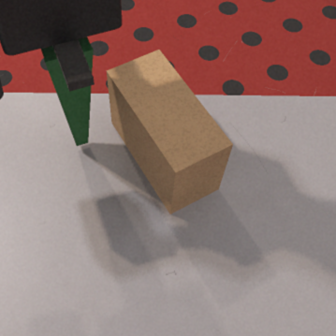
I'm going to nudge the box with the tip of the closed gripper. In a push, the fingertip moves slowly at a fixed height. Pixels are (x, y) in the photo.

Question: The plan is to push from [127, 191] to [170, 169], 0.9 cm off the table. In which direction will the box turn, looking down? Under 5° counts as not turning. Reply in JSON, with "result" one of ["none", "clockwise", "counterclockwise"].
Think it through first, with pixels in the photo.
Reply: In the photo, it goes mostly right.
The center of mass is at [164, 132]. Projected to the push's height, it's at [163, 148].
The push's line passes below the center of mass.
Pushing right, below the center of mass, turns it counterclockwise.
Answer: {"result": "counterclockwise"}
